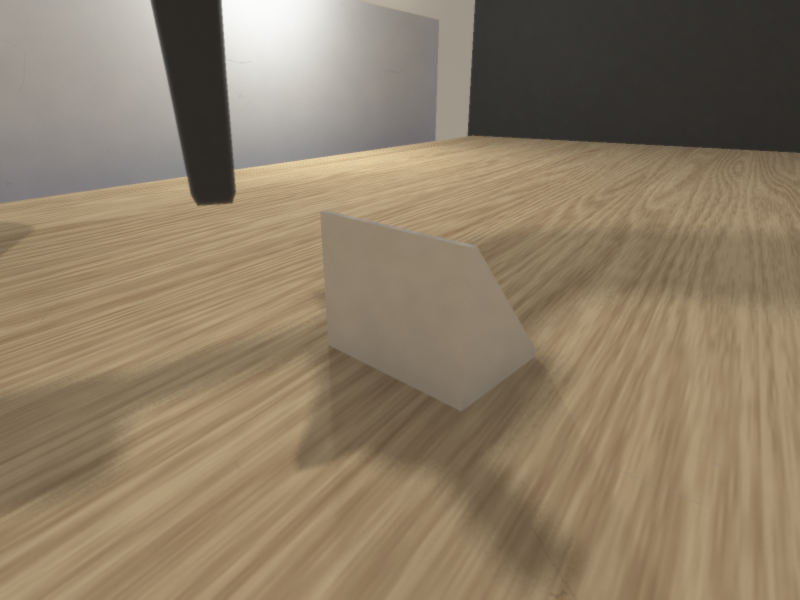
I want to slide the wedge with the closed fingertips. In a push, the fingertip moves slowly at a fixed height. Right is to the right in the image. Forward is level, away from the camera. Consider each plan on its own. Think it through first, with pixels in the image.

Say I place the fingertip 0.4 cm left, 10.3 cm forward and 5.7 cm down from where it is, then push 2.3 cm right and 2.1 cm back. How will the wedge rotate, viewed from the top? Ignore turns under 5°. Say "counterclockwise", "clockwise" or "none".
Center of mass: (418, 312)
Path: (316, 293) to (371, 315)
The line of the push goes through the center of mass.
That leaves almost no lever to turn it.
Answer: none

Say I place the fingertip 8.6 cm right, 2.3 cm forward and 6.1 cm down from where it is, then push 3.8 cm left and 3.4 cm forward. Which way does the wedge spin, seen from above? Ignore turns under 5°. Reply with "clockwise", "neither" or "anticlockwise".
Center of mass: (418, 312)
Path: (625, 428) to (460, 358)
Looking along the push, its line passes 0.2 cm right of the center of mass.
That leaves almost no lever to turn it.
Answer: neither
